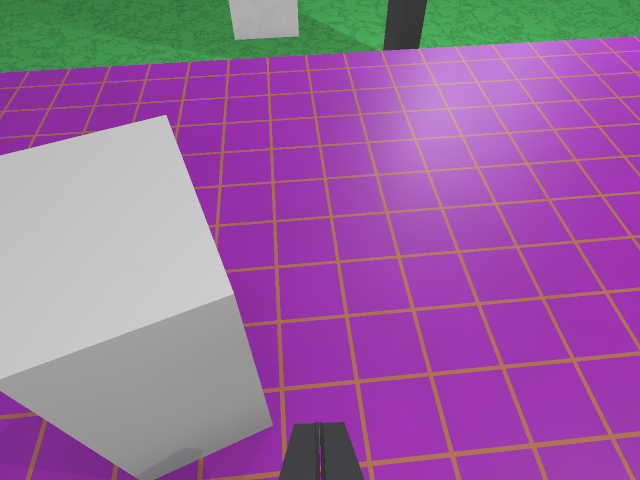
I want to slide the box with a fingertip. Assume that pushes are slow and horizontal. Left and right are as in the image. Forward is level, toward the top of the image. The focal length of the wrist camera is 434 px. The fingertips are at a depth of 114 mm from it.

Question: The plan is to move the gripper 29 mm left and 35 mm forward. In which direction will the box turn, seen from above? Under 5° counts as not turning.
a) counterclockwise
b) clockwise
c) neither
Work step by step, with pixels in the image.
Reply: The push goes from (319, 439) to (226, 321).
In the image, it goes mostly up.
The center of mass is at (155, 309). Projected to the push's height, it's at (145, 293).
The push's line passes right of the center of mass.
Pushing up, right of the center of mass, turns it counterclockwise.
Answer: a

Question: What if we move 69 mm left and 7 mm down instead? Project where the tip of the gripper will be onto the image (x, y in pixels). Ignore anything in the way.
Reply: (69, 446)

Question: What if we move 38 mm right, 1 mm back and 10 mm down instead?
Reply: (457, 451)
